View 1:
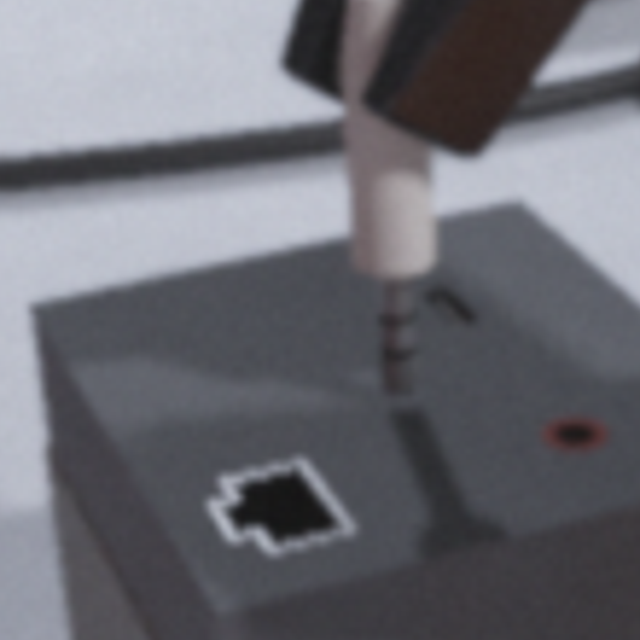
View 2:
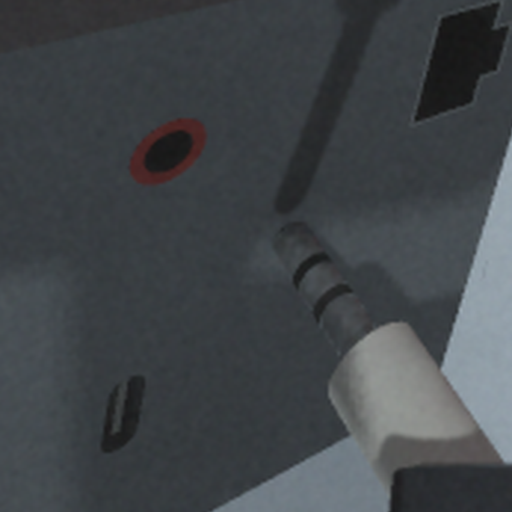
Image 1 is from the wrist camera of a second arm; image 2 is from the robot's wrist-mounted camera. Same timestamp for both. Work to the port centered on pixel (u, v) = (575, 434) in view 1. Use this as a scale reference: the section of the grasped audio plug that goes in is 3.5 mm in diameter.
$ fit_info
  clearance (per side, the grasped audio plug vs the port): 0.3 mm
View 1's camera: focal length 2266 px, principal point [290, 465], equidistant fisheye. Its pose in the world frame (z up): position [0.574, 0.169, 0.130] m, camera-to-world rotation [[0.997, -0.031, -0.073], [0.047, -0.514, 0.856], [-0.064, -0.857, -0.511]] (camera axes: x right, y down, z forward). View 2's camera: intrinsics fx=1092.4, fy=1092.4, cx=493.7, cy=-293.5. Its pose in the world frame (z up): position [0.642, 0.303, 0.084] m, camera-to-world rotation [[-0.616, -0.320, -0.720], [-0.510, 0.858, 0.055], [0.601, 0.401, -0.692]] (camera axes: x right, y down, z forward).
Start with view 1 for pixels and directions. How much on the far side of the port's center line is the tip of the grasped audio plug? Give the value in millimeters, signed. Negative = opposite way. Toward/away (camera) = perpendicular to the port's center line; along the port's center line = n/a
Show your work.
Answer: View 1: tip at [400, 390], port at [575, 434]
View 2: tip at [288, 233], port at [168, 151]
Let g be the gap along the axis, d the offset away from view 1's camera, and s the offset to the right in view 1
s ≈ -16.3 mm
In view 1 it looks 4.2 mm out along the axis: 0.86 g + 0.5 d + 0.02 s = 4.2
In view 2 it looks 5.0 mm across the axis (right is positive): -0.78 d - 0.63 s = 5.0
Solving: g = 1.3 mm, d = 6.8 mm
Final answer: 6.8

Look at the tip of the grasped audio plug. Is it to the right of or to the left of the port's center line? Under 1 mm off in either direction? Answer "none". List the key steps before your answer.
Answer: Tip at [400, 390], port at [575, 434]
Gap along the axis ≈ 1.3 mm
Pushed straight in, it lands at [401, 402]
Its miss has a component of 173.6 px to the left
Scale that way ≈ 10.62 px/mm
Offset = 173.6 / 10.62 = 16.3 mm
Final answer: Left

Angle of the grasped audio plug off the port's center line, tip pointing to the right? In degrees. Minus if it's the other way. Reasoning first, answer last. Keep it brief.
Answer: Tip at [400, 390]
30 mm back along its center line: [386, 97]
If it were straight, that would be at [386, 97]
The difference has a component of 0.4 px to the left
At about 11.2 px/mm, that's 0.4 / 11.2 = 0.0 mm
Its back end leans asin(0.0 / 30) = 0° that way
Final answer: 0
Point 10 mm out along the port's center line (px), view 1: [575, 338]
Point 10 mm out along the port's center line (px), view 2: [223, 246]
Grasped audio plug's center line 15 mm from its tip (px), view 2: [378, 373]
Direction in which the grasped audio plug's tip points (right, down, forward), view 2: [-0.60, -0.40, 0.69]
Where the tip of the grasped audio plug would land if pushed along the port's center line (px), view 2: [281, 222]
